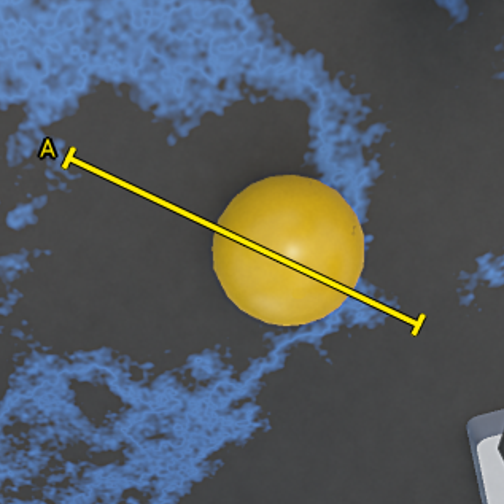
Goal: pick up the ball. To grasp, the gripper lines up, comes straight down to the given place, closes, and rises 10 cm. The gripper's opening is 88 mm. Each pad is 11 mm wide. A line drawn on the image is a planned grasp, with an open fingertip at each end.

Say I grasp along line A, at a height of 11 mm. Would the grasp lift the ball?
Yes
